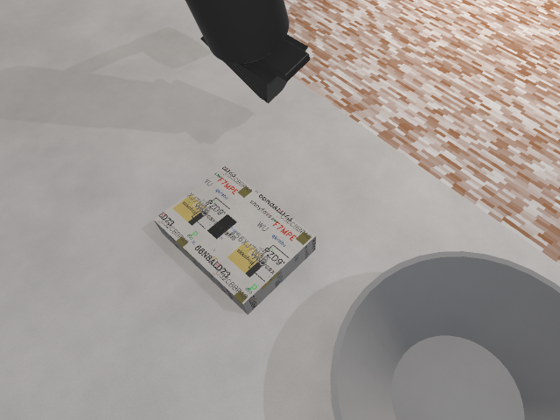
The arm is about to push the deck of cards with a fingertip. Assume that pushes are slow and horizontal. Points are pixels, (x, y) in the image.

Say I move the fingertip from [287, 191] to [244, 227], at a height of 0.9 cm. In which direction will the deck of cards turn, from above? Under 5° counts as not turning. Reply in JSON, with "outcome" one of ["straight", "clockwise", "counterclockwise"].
{"outcome": "straight"}
